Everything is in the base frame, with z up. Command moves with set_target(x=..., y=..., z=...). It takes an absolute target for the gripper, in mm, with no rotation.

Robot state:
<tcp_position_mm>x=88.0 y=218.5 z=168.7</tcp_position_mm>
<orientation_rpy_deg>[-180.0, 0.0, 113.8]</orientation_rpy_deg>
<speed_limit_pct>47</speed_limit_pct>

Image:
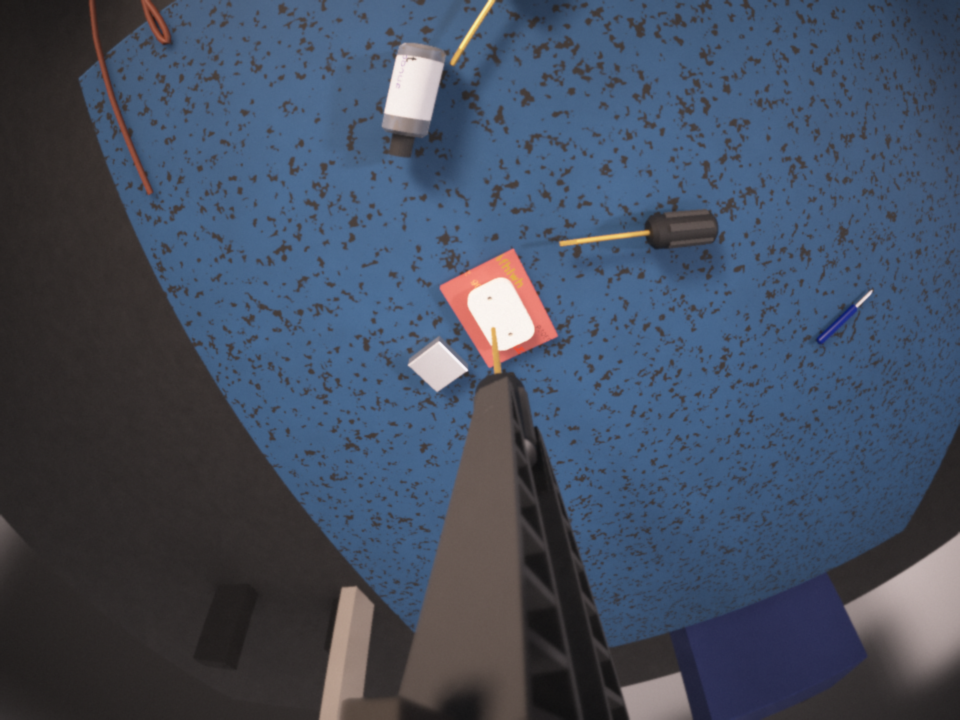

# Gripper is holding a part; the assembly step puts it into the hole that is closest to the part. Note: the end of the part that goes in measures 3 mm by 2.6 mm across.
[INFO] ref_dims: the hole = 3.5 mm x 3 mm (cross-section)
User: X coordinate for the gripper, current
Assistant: 88.0 mm
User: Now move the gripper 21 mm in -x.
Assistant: set_target(x=67.0, y=218.5, z=168.7)
